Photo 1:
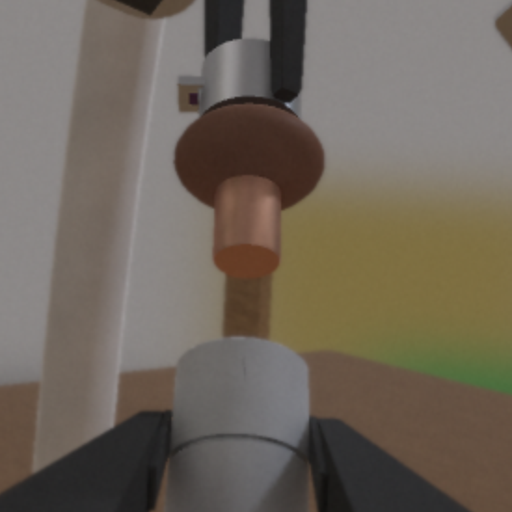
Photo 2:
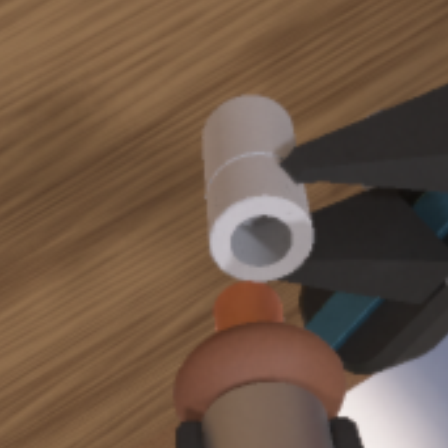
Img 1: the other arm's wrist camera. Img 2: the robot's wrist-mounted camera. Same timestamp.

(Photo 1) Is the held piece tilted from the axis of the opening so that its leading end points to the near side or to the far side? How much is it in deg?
2° to the far side
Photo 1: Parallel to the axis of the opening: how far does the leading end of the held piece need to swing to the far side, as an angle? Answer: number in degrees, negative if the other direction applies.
-2
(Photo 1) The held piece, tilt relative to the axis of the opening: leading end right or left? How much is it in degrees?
1° right
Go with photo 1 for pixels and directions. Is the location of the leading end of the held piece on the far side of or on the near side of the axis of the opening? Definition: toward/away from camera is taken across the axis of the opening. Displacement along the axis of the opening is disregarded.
far side
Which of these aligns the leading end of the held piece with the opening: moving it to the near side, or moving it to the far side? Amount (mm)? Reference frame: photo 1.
4.9 mm to the near side
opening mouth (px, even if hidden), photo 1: (242, 369)
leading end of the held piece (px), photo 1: (246, 261)
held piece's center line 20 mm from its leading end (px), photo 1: (249, 163)
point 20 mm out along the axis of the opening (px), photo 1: (247, 254)
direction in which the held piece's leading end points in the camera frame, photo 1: [-0.02, 0.79, -0.61]
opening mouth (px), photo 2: (261, 241)
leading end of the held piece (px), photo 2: (247, 305)
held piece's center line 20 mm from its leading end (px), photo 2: (258, 390)
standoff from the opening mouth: 21.9 mm
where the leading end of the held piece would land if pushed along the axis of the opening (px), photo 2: (239, 230)
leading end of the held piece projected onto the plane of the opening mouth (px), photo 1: (241, 384)
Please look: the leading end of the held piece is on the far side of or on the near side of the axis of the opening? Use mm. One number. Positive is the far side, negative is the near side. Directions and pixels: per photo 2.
-3.1
